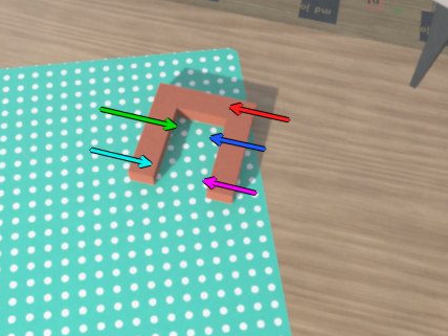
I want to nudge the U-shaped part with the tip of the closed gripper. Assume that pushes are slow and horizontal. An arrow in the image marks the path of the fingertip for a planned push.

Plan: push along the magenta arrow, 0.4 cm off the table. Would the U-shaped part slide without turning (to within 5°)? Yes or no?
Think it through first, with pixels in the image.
The push goes from (254, 192) to (205, 181).
In the image, it goes mostly left.
The center of mass is at (196, 134).
The push's line passes below the center of mass.
Pushing left, below the center of mass, turns it clockwise.
Answer: No
